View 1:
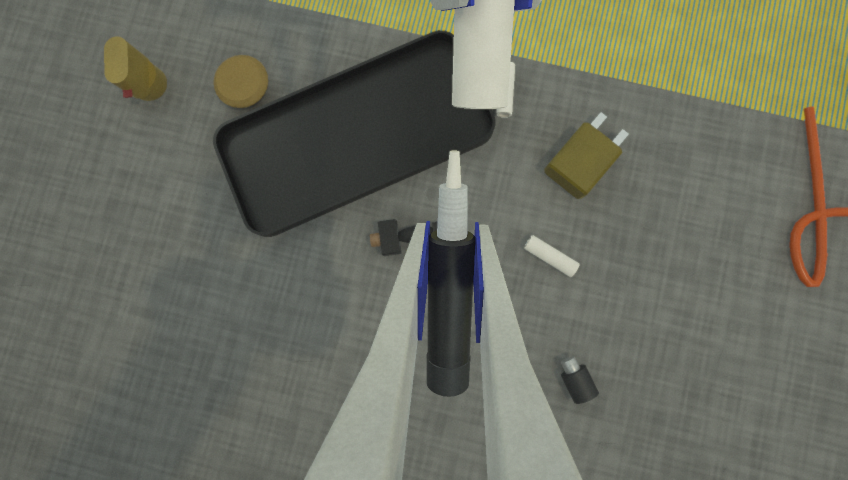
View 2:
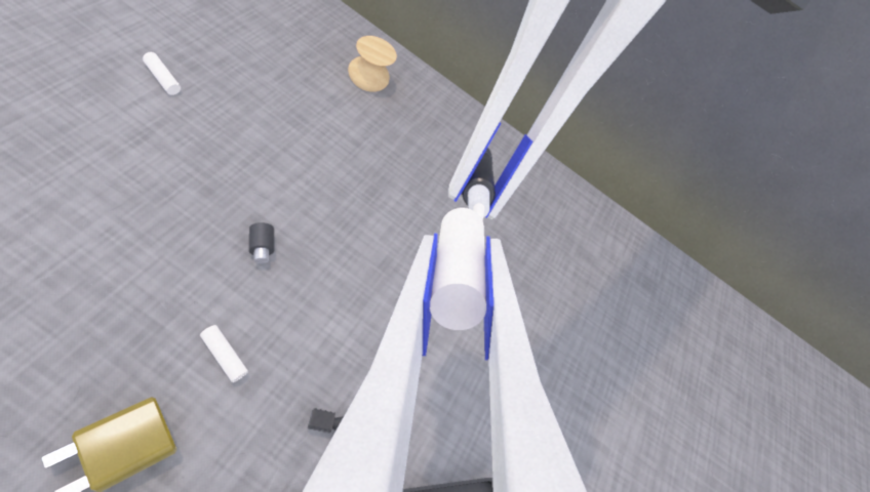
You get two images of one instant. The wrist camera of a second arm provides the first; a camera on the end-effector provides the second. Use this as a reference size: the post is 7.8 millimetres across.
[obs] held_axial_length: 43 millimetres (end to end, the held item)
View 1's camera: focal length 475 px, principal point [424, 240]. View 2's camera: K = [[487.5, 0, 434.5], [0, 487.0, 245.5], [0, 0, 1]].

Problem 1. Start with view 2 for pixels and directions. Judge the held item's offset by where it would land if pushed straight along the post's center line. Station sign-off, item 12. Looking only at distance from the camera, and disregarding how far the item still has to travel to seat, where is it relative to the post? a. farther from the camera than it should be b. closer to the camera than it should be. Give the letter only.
b
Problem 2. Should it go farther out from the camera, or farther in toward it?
Farther out from the camera, 2 mm.
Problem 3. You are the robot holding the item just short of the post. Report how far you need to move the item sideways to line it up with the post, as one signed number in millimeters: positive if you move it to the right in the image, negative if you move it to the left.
+5 mm
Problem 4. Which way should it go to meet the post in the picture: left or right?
Right
